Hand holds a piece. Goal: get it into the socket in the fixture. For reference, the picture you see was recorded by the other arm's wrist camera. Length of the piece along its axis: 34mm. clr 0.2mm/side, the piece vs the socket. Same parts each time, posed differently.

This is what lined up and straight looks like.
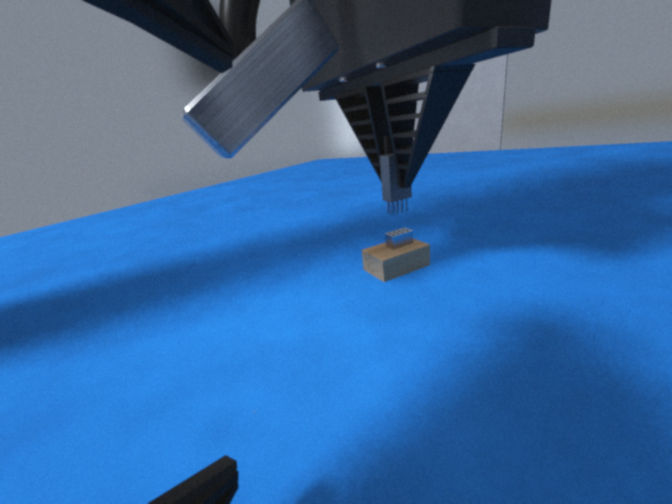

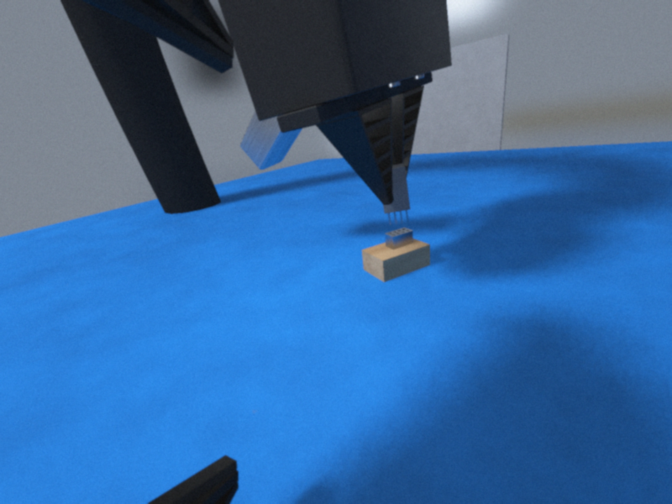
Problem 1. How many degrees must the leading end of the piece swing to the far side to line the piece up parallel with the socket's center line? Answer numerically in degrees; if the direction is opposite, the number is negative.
-4.4

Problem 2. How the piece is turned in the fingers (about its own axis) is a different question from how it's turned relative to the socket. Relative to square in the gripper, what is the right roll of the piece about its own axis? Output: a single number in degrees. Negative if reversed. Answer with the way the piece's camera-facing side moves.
+23.6

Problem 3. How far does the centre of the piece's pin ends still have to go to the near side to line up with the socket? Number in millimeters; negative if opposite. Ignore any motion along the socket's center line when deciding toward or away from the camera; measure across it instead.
+2.1

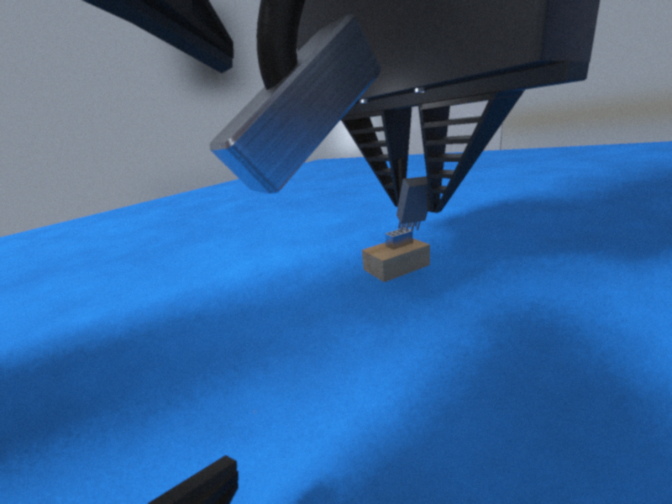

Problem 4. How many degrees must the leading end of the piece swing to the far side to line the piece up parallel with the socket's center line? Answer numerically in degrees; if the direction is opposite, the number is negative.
-22.1

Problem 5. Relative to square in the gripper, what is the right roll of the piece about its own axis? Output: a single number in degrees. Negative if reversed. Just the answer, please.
-29.6

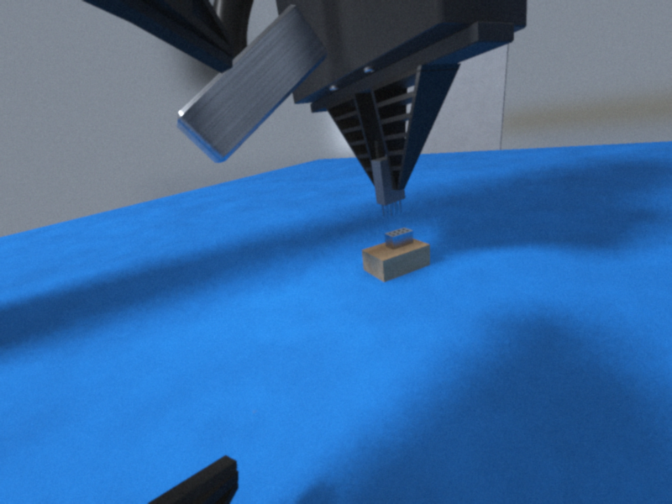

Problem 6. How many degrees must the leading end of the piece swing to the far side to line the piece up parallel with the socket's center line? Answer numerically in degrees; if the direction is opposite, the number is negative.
-3.2

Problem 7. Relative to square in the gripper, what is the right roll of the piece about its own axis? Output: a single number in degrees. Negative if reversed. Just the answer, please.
-0.3

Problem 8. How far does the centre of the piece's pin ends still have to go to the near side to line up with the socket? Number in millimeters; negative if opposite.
+2.2

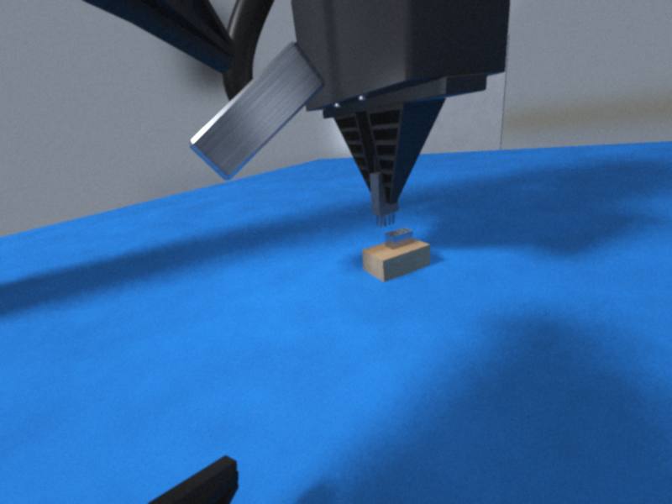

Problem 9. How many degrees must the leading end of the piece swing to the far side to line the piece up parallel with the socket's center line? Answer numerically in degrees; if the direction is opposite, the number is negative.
-1.6

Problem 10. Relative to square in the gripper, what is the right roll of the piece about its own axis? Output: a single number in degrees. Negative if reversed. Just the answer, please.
+8.9

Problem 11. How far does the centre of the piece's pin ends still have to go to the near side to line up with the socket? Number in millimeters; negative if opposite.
+12.2

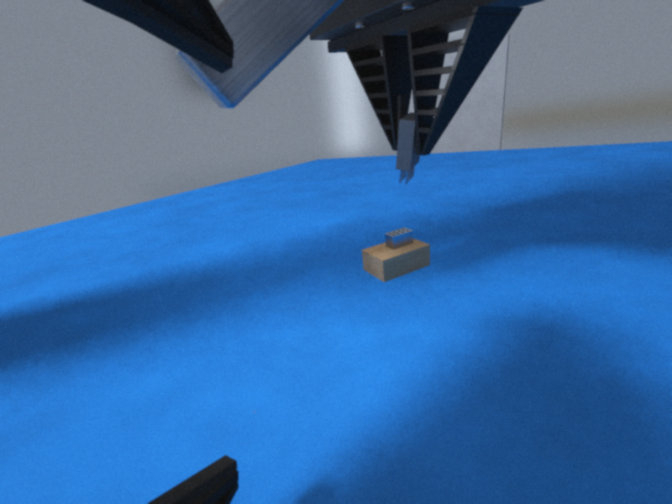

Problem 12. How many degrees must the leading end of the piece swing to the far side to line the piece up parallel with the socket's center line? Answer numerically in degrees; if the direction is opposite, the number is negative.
-14.1

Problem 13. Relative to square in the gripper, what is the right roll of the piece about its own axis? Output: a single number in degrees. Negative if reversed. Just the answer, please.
+30.6

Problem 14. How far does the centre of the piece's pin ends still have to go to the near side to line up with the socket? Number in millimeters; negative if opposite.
-1.0

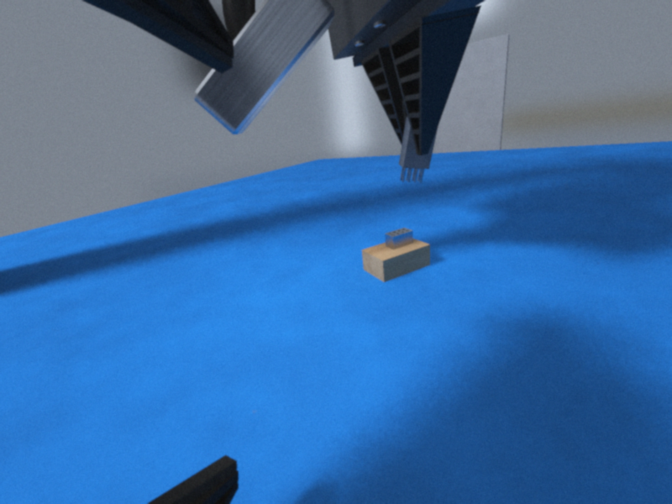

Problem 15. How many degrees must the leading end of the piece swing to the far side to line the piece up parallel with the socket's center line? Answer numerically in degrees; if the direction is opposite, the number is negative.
-3.9

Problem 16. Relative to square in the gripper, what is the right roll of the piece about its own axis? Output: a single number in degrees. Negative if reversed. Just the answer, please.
-2.9

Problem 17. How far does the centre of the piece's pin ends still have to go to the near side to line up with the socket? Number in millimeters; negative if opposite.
+2.1
